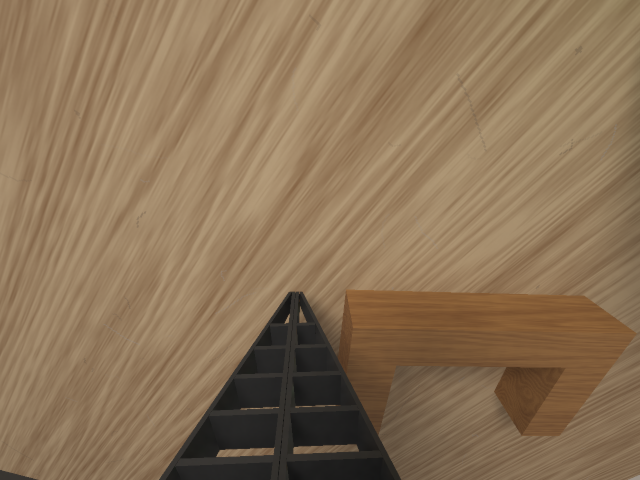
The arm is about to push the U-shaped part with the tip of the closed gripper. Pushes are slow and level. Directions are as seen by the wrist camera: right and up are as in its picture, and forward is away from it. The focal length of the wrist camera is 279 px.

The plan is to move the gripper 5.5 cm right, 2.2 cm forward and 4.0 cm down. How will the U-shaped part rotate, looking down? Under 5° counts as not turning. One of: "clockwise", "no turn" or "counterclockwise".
counterclockwise

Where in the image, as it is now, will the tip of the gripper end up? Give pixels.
(395, 360)

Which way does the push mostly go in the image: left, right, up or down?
right
